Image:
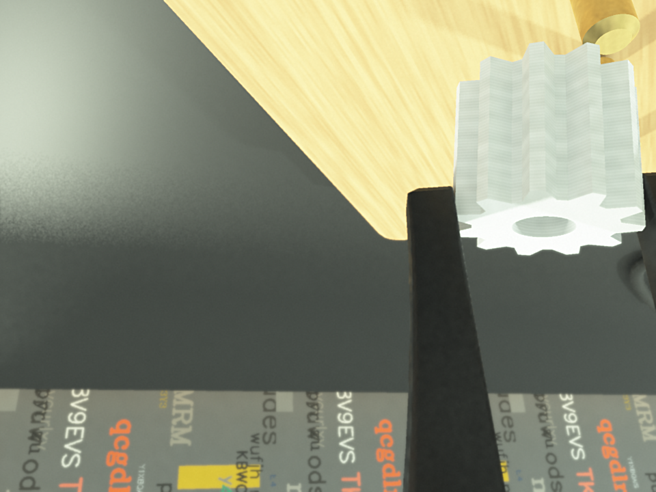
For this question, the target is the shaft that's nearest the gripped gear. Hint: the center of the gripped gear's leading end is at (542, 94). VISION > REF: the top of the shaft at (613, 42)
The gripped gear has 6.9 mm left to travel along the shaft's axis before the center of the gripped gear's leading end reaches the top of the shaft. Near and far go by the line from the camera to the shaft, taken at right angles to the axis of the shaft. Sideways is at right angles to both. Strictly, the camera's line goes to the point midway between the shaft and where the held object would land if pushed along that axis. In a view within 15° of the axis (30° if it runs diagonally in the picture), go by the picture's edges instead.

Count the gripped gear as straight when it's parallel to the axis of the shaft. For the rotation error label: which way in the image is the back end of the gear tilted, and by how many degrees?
Left, 11°
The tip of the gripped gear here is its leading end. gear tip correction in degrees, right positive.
-11
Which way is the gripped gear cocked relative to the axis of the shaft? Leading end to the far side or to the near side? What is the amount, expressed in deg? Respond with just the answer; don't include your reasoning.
3° to the near side
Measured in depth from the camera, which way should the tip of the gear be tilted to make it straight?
Away from the camera
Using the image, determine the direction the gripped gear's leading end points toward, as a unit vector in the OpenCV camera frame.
[0.10, -0.95, 0.30]
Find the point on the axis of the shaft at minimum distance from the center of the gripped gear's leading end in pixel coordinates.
(625, 79)
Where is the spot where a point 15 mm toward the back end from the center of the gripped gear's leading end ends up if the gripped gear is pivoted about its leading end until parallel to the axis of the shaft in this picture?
(564, 185)
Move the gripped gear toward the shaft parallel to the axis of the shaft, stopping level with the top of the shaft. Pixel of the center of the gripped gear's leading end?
(533, 57)
